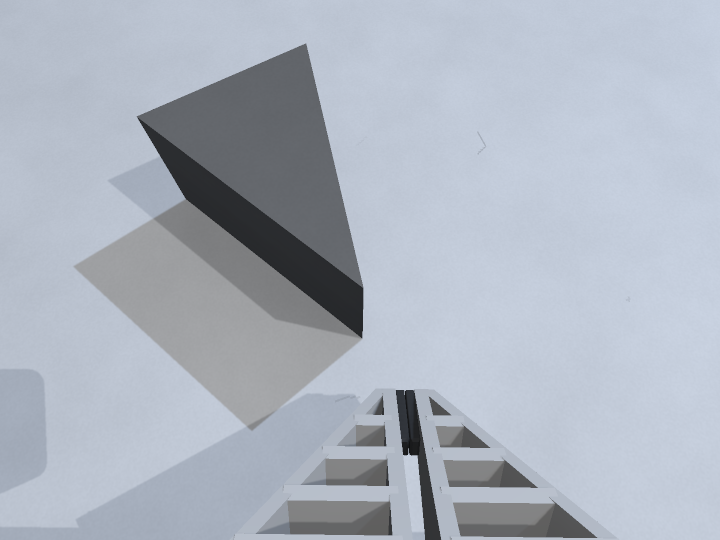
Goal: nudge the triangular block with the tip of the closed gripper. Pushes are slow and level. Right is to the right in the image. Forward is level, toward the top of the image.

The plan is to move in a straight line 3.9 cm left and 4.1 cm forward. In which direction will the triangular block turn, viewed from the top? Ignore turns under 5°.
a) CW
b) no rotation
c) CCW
b
